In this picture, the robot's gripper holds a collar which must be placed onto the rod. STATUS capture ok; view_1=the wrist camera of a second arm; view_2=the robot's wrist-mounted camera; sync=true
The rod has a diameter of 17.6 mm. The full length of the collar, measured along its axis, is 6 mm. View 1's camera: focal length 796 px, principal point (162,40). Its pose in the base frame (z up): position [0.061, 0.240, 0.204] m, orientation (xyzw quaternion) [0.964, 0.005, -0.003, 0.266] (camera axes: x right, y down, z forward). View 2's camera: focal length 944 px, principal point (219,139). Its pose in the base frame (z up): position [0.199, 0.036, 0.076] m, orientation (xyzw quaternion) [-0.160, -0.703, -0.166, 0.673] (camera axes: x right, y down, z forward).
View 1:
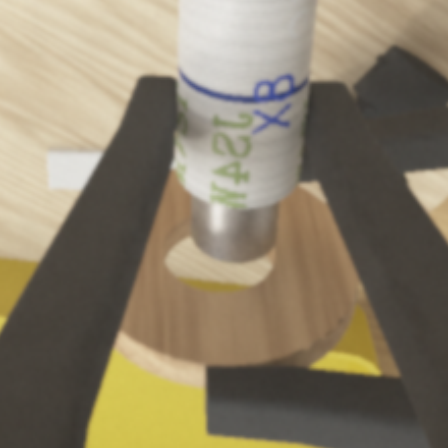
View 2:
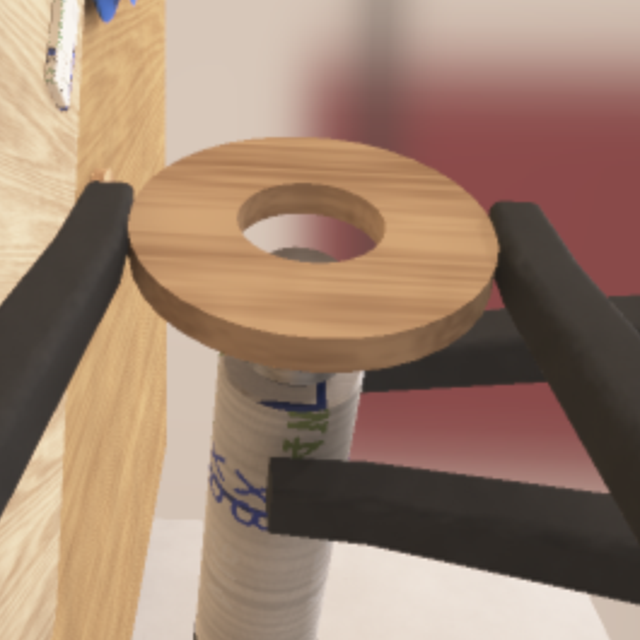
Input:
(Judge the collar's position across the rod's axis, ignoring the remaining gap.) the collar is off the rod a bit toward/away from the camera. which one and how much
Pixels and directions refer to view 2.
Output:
away, 3 mm
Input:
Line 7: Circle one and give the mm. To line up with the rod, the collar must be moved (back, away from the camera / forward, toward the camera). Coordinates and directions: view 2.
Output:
Forward, toward the camera, 3 mm
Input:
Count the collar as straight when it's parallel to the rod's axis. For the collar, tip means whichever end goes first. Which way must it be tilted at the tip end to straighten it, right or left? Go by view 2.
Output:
left
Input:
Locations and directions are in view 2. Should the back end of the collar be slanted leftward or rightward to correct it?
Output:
It should be slanted rightward.
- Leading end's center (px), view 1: (218,249)
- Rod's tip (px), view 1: (233,240)
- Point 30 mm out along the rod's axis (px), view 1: (226,345)
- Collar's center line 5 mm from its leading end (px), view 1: (218,267)
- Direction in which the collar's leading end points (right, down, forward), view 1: [-0.01, -0.87, -0.49]
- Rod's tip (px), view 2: (302,270)
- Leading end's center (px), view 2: (308,252)
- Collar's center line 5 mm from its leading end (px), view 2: (310,226)
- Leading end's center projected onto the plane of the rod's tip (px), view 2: (307,260)
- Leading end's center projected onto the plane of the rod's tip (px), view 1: (219,243)
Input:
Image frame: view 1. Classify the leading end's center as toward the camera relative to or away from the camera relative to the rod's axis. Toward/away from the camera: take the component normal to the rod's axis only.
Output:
Toward
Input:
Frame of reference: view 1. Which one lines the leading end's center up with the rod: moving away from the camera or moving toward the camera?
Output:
Away
